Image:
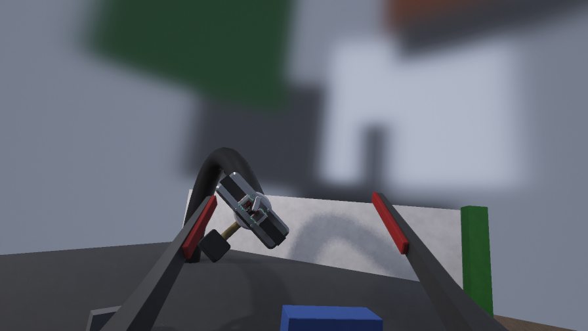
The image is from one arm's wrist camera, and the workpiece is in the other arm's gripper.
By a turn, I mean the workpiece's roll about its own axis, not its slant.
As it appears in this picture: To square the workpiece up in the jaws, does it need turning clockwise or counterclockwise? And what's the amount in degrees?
Clockwise, 29 degrees
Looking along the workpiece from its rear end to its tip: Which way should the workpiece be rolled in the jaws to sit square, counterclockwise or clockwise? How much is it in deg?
Counterclockwise, 29 degrees
